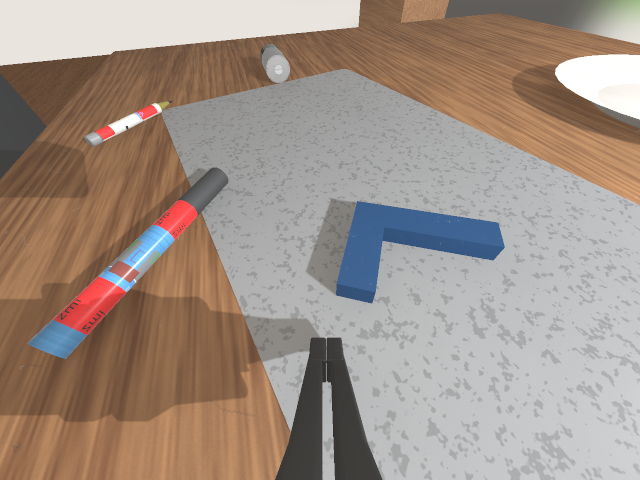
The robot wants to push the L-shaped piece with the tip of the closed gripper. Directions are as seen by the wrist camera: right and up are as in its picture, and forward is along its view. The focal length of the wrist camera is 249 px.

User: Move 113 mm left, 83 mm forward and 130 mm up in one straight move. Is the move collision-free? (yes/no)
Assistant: yes

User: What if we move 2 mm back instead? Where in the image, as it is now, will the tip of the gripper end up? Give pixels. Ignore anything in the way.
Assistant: (326, 349)

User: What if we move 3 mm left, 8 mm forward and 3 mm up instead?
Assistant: (319, 334)
